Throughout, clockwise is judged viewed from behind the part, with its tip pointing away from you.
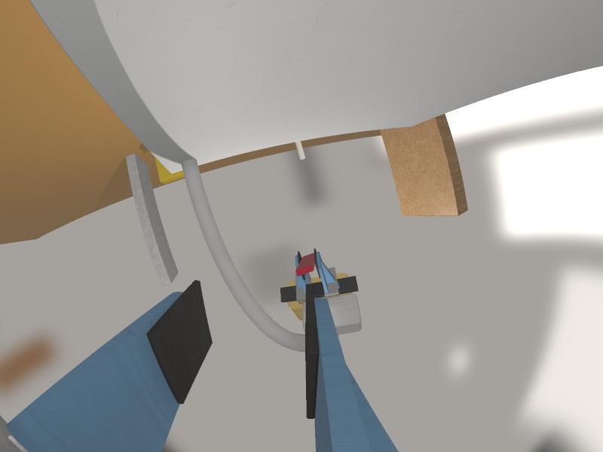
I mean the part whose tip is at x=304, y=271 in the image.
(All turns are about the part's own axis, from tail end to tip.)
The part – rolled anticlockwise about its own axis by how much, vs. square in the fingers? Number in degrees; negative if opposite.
-11
